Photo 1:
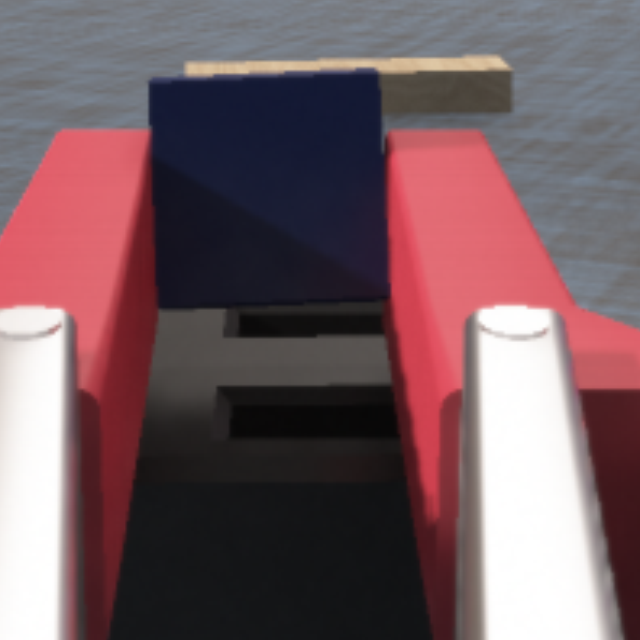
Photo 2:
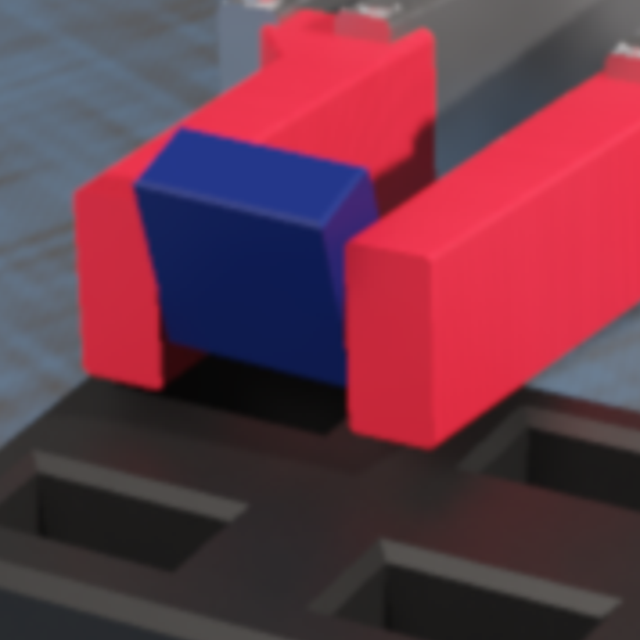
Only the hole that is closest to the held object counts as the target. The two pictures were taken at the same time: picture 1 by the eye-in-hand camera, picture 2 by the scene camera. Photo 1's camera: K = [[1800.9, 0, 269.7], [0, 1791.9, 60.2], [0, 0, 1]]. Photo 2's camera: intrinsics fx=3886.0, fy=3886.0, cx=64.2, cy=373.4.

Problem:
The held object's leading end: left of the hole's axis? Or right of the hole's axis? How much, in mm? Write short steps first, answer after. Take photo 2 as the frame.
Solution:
Leading end at (284, 337), hole at (253, 380)
Gap along the axis ≈ 8.9 mm
Pushed straight in, it lands at (290, 415)
Its miss has a component of 33.8 px right
Scale that way ≈ 9.85 px/mm
Offset = 33.8 / 9.85 = 3.4 mm
Answer: 3.4 mm right
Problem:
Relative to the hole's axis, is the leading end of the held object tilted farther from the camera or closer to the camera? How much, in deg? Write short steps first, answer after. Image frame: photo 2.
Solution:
If it were straight, the held object would be seen about 62° from end-on
It's seen about 49° from end-on
Its tail end leans 62 - 49 = 13° closer to the camera, so its leading end points farther from the camera
Answer: 13° farther
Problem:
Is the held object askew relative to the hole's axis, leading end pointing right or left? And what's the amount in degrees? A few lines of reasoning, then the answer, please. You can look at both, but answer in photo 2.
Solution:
Leading end at (284, 337)
20 mm back along its center line: (250, 183)
If it were straight, that would be at (270, 156)
The difference has a component of 21.2 px left
At about 10.35 px/mm, that's 21.2 / 10.35 = 2.0 mm
Its tail end leans asin(2.0 / 20) = 6° that way, so its leading end points right
Answer: 6° right
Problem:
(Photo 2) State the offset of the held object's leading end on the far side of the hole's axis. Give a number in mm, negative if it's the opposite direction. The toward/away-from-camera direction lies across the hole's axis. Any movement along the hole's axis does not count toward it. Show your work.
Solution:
Photo 2: leading end at (284, 337), hole at (253, 380)
Photo 1: leading end at (274, 303), hole at (353, 410)
Let g be the gap along the axis, d the offset away from photo 2's camera, and s the offset to the right in photo 2
s ≈ 3.4 mm
In photo 2 it looks 4.0 mm out along the axis: 0.88 g + 0.48 d = 4.0
In photo 1 it looks 9.9 mm out along the axis: 0.94 g - 0.29 d - 0.2 s = 9.9
Solving: g = 8.8 mm, d = -7.9 mm
Answer: -7.9
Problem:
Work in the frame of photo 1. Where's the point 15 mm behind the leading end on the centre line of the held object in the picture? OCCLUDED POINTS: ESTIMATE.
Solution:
(267, 143)
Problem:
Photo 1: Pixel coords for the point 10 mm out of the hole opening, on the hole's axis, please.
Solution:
(353, 305)
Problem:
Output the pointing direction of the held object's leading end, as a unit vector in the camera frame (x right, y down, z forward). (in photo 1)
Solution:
[0.04, 1.00, -0.08]
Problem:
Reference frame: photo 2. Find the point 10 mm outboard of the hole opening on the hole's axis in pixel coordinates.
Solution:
(246, 294)
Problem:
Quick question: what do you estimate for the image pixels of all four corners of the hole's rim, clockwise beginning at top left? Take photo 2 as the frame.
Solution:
(131, 381), (188, 335), (376, 378), (321, 427)
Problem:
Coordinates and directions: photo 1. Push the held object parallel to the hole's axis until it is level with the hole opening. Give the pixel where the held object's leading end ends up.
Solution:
(275, 393)
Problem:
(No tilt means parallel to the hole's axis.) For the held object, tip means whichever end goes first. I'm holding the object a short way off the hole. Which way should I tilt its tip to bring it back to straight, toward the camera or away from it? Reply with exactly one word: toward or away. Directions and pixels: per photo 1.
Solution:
away
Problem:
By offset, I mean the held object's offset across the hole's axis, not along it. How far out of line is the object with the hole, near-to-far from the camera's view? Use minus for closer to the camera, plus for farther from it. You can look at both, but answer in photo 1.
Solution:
+4.6 mm
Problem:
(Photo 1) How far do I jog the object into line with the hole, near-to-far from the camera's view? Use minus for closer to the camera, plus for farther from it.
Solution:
-4.6 mm
